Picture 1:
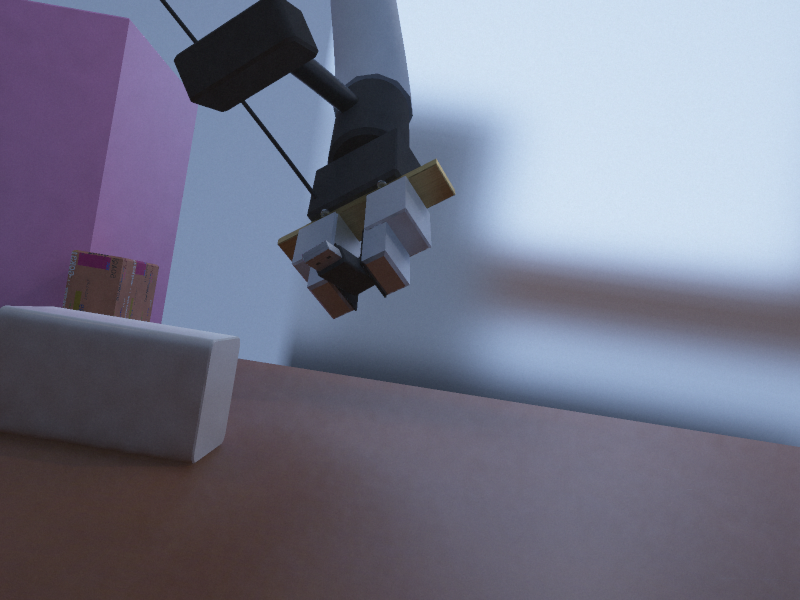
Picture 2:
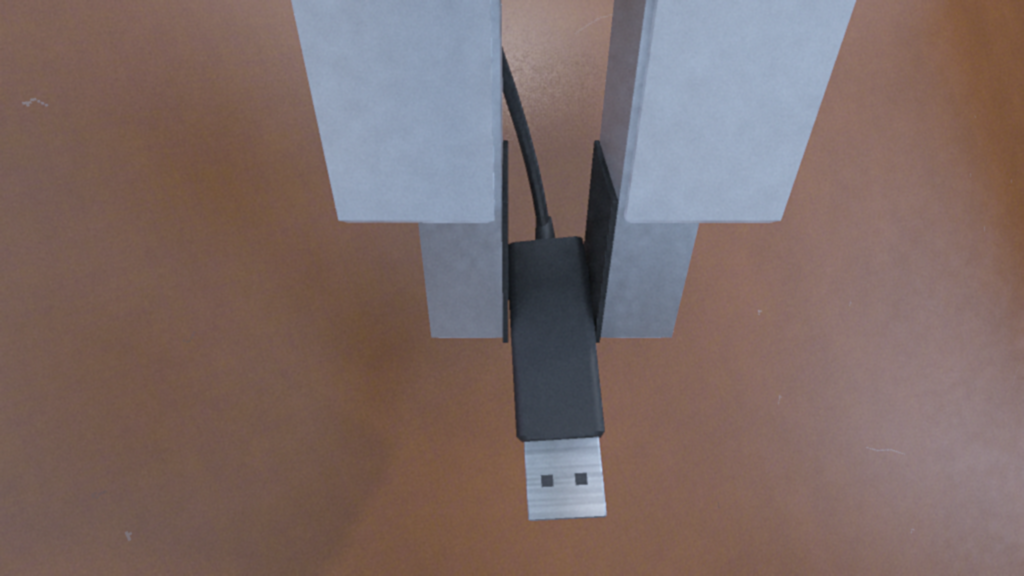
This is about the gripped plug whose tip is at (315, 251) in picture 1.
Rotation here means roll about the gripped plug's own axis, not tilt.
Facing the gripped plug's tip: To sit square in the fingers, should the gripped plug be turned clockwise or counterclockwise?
Clockwise
